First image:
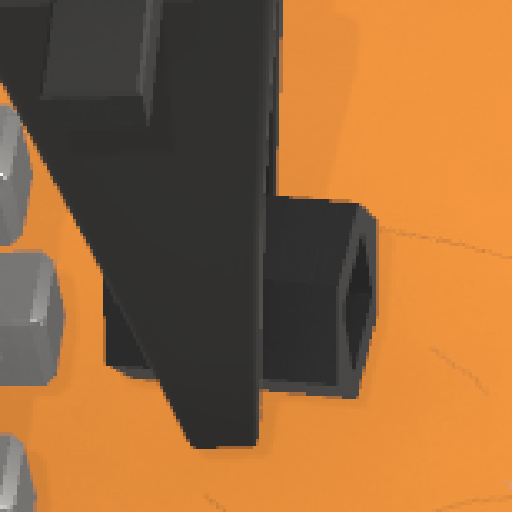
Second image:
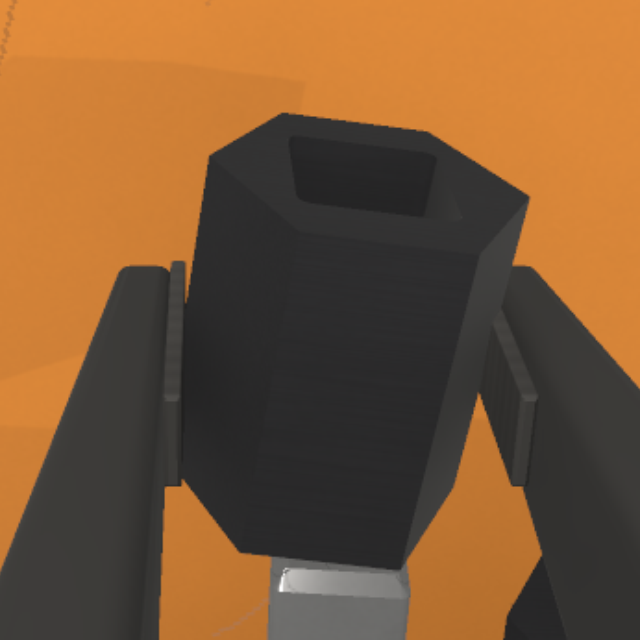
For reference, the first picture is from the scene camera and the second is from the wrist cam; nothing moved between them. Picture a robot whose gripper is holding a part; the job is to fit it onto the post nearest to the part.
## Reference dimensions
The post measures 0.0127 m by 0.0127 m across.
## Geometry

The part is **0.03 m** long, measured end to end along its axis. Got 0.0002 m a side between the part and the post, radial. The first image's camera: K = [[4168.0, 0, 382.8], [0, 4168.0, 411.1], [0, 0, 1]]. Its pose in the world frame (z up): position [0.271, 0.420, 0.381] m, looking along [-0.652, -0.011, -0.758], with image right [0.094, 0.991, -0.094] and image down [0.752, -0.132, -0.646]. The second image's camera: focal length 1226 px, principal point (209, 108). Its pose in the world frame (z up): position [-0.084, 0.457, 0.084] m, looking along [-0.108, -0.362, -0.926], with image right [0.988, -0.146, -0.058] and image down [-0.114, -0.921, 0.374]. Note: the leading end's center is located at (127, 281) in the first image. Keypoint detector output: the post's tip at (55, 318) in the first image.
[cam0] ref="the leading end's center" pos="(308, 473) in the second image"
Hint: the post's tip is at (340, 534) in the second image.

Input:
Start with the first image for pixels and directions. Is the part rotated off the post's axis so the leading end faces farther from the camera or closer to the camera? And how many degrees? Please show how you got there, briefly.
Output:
If it were straight, the part would be seen about 80° from end-on
It's seen about 76° from end-on
Its rear end leans 80 - 76 = 4° closer to the camera, so its leading end points farther from the camera
So: Farther, 4°
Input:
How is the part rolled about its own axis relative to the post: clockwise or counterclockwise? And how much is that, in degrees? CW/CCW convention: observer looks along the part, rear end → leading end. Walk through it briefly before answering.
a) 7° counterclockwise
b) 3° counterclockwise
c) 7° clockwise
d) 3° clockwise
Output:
Across its leading end, its midline runs from (105, 359) to (148, 206)
Matched to the post, that would run from (104, 355) to (149, 209)
So it's rolled about 3° counterclockwise
So: b
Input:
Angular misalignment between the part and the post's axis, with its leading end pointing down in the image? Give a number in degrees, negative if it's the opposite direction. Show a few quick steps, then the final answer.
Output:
Leading end at (127, 281)
30 mm back along its center line: (357, 302)
If it were straight, that would be at (361, 279)
The difference has a component of 22.5 px down in the image
At about 7.93 px/mm, that's 22.5 / 7.93 = 2.8 mm
Its rear end leans asin(2.8 / 30) = 5° that way, so its leading end points up in the image
So: -5
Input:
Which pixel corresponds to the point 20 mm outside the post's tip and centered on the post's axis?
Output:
(210, 317)
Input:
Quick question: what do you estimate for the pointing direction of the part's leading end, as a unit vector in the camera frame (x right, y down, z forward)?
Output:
[-0.98, -0.09, 0.19]
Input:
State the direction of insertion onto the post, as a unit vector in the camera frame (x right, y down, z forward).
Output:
[-0.99, 0.01, 0.12]
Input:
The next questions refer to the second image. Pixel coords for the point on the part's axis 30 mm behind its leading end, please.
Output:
(370, 176)
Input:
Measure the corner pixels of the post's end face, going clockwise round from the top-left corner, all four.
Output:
(284, 494), (391, 500), (400, 577), (284, 571)
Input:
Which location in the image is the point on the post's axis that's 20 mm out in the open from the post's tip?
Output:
(353, 356)
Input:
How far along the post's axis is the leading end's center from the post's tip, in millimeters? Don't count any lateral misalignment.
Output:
9.4 mm
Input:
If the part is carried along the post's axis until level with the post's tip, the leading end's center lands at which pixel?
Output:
(303, 554)
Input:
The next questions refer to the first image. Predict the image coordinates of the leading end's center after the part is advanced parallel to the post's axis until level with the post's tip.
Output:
(55, 282)
